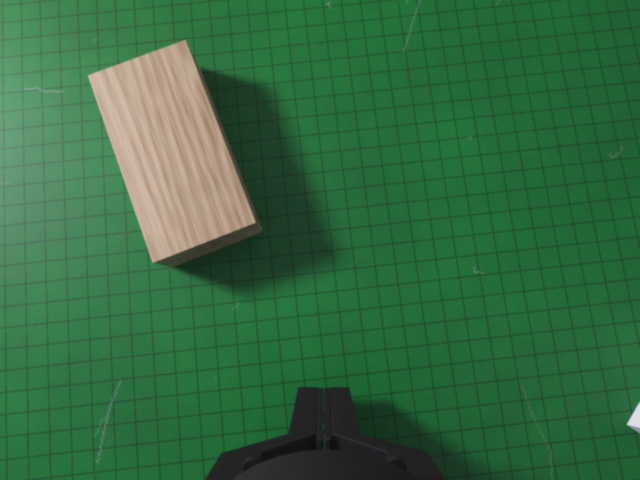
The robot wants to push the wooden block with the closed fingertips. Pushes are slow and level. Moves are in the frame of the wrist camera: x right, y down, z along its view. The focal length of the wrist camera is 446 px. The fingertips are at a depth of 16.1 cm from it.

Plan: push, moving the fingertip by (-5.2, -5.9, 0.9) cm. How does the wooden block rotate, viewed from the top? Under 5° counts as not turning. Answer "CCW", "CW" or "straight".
CW

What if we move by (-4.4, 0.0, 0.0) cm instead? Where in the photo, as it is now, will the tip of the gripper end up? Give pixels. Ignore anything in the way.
(201, 398)

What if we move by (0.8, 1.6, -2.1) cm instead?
(350, 475)
